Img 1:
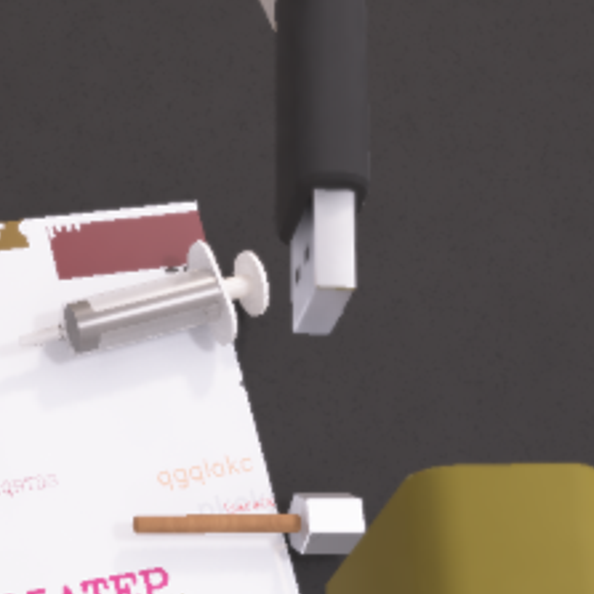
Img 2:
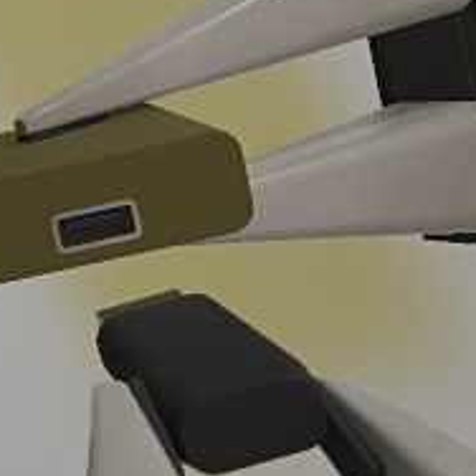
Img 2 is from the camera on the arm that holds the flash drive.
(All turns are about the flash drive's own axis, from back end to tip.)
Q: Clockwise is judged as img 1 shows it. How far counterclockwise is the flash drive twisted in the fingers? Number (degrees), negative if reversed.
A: -15
